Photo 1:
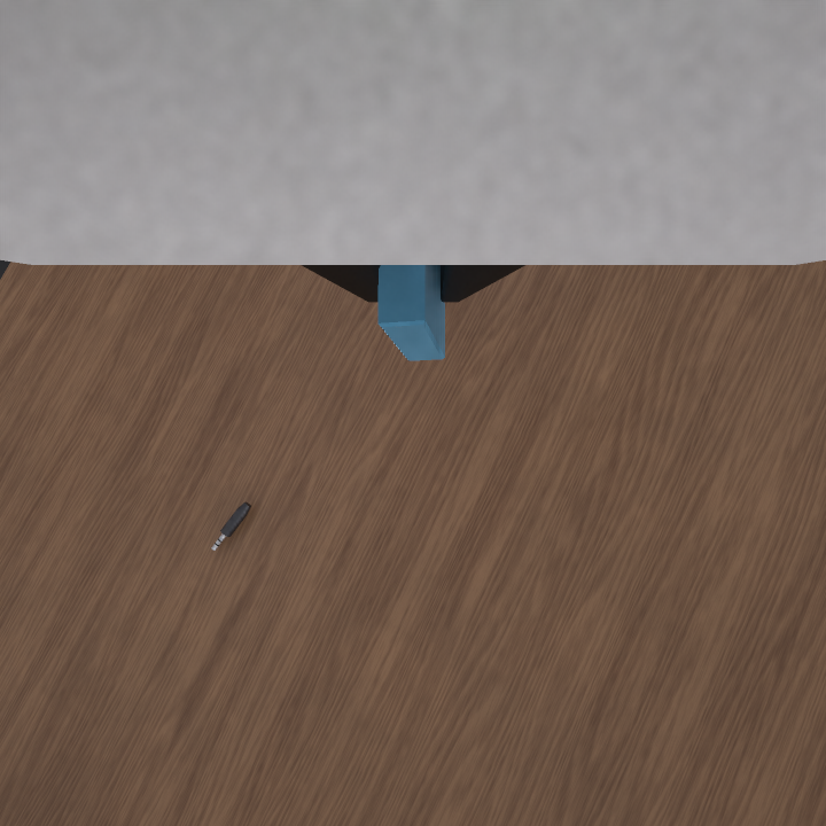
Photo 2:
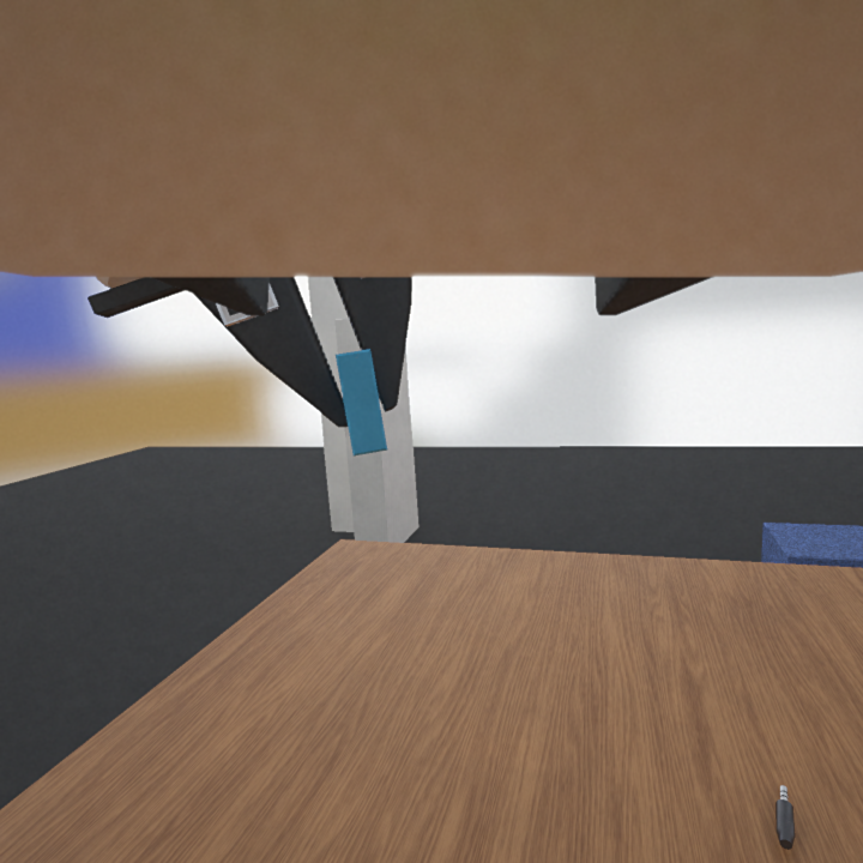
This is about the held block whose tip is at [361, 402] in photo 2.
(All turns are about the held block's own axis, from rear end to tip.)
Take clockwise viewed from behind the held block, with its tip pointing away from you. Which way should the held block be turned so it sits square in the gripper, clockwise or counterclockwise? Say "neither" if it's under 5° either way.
Clockwise
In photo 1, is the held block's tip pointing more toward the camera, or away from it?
Away
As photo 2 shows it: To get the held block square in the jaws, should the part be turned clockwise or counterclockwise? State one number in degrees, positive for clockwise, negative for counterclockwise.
-11
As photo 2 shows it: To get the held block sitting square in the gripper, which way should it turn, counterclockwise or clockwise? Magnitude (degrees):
Counterclockwise, 11°
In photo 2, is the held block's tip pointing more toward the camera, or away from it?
Toward
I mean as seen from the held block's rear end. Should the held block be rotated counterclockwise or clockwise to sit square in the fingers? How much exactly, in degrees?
Clockwise, 11°
